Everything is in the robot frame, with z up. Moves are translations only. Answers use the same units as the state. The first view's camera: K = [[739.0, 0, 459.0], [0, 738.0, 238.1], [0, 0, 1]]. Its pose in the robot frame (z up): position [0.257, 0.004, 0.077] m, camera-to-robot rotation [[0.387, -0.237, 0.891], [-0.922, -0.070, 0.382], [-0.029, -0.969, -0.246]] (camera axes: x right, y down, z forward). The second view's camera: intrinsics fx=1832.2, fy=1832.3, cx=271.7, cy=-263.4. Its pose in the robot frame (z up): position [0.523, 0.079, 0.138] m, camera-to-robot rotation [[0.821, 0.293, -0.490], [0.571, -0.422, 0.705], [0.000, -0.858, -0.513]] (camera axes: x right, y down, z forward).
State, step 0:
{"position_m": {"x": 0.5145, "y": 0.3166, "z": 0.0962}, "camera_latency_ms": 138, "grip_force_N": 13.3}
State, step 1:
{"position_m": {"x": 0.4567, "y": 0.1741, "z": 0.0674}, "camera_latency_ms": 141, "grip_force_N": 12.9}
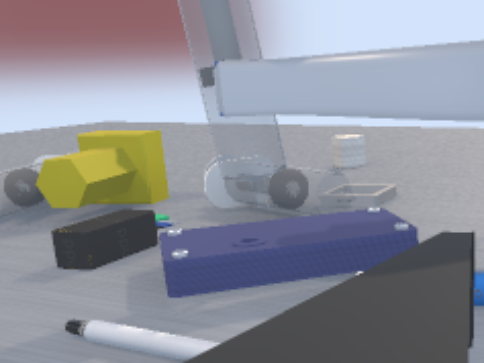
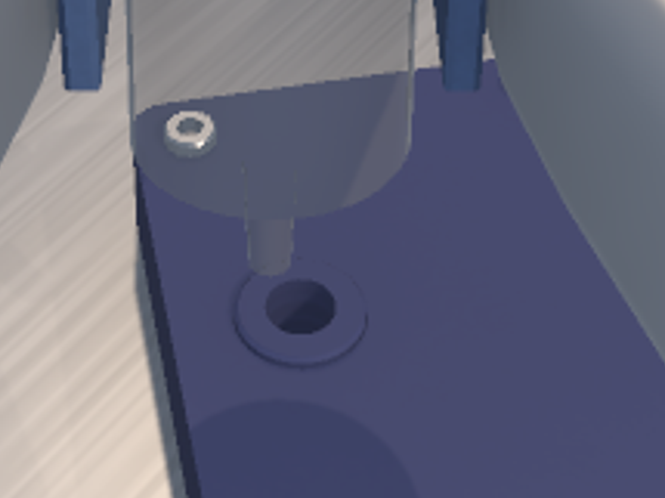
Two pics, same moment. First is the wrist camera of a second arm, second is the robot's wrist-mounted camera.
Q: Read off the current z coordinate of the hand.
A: 0.0674 m
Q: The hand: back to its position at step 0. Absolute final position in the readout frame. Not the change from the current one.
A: {"x": 0.5145, "y": 0.3166, "z": 0.0962}
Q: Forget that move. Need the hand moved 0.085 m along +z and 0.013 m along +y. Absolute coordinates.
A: {"x": 0.4567, "y": 0.1871, "z": 0.1524}
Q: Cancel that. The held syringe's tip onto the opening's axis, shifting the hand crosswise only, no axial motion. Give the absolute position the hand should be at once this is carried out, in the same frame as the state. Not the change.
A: {"x": 0.4555, "y": 0.1805, "z": 0.0674}
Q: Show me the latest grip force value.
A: 12.9 N
